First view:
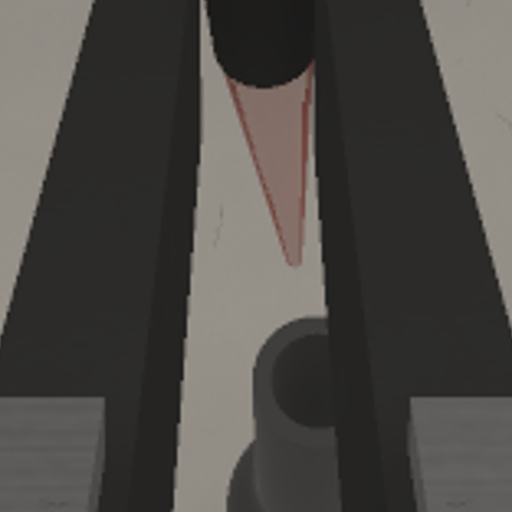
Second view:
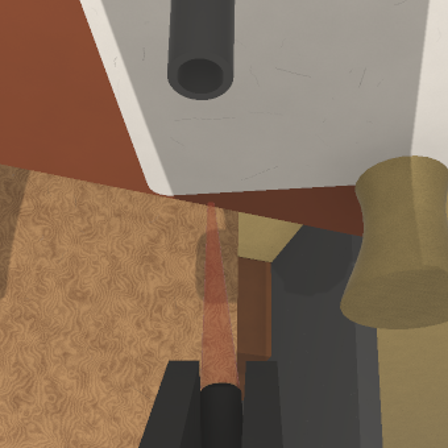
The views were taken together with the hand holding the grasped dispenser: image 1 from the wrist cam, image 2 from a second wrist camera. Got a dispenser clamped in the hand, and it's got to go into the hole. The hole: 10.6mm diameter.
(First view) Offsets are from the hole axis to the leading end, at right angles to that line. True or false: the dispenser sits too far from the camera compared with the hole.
True
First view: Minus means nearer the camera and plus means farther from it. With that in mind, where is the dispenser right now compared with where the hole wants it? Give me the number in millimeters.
+1.7 mm
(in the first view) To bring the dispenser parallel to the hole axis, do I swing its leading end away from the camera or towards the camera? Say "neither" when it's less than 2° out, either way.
away
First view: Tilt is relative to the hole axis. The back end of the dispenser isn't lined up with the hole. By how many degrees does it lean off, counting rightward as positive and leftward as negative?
-3.9°
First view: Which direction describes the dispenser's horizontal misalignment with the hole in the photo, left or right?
Left
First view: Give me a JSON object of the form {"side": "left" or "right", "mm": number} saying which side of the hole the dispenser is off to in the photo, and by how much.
{"side": "left", "mm": 3.1}
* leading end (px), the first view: (294, 260)
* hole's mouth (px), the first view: (318, 380)
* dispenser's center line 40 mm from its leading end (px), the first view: (266, 48)
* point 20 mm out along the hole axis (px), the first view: (322, 318)
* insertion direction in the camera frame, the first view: [0.01, 0.58, 0.82]
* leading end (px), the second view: (210, 204)
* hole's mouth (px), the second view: (200, 76)
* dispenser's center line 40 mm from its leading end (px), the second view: (220, 387)
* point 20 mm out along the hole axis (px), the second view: (197, 153)
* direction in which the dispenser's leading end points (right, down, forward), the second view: [-0.04, -0.96, 0.26]
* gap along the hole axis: 31.2 mm
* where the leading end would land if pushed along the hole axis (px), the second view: (214, 82)
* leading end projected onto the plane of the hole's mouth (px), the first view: (291, 363)
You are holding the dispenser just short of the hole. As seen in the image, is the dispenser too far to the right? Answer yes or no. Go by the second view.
Yes
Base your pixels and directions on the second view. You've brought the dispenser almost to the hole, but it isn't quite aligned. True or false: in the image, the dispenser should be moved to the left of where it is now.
True
